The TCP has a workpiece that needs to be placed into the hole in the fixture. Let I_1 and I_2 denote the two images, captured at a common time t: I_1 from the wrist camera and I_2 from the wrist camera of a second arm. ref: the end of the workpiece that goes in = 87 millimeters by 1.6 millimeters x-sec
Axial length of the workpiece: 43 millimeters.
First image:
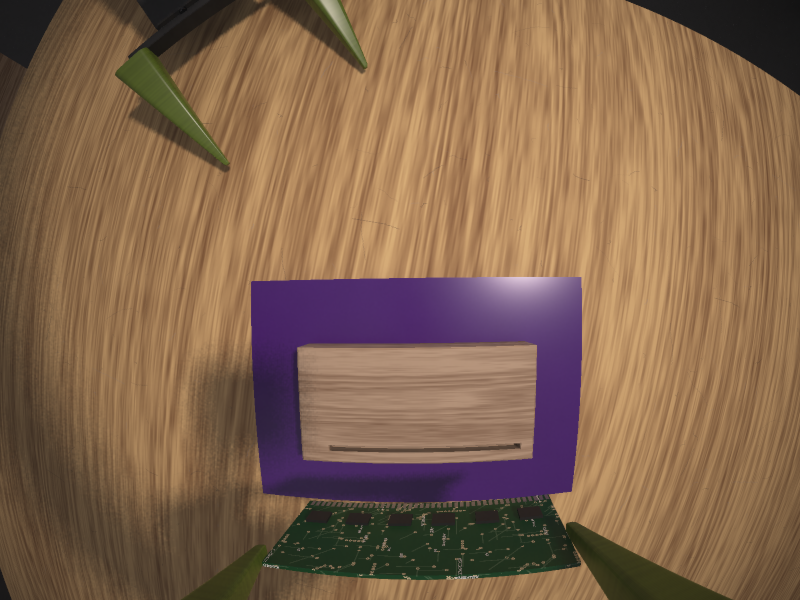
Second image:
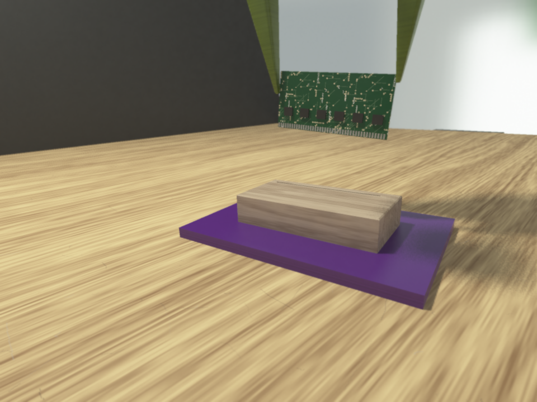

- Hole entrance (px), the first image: (425, 450)
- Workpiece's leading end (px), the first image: (426, 504)
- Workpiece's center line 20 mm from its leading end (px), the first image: (422, 533)
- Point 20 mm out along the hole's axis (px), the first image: (426, 467)
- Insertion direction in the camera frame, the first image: [0.04, 0.02, 1.00]
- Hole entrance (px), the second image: (323, 188)
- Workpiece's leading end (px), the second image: (328, 132)
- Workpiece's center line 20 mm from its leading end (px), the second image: (330, 105)
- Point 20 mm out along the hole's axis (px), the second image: (324, 163)
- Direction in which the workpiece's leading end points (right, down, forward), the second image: [-0.03, 0.94, 0.35]
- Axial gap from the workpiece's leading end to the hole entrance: 42 mm
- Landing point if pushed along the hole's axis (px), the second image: (327, 186)
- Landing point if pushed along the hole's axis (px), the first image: (424, 461)
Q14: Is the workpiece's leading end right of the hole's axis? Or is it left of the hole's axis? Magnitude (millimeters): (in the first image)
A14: 1 mm left
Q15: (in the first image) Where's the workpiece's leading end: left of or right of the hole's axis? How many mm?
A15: 1 mm left
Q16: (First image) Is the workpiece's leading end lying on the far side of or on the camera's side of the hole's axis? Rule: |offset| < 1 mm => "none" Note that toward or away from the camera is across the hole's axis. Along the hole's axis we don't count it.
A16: Far side
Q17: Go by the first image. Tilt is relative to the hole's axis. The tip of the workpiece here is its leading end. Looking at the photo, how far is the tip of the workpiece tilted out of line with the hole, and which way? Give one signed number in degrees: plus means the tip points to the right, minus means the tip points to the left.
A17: 5.1°
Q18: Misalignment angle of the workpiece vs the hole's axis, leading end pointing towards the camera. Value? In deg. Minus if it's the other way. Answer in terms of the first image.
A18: -0.6
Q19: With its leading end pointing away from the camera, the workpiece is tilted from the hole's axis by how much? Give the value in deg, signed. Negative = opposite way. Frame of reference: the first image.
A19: +0.6
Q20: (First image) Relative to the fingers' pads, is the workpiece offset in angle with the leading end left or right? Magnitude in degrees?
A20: 7.5° right
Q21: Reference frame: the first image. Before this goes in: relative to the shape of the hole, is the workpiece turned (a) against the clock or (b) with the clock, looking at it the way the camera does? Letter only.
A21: a
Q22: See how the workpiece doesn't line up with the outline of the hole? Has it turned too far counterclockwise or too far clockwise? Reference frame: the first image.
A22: counterclockwise
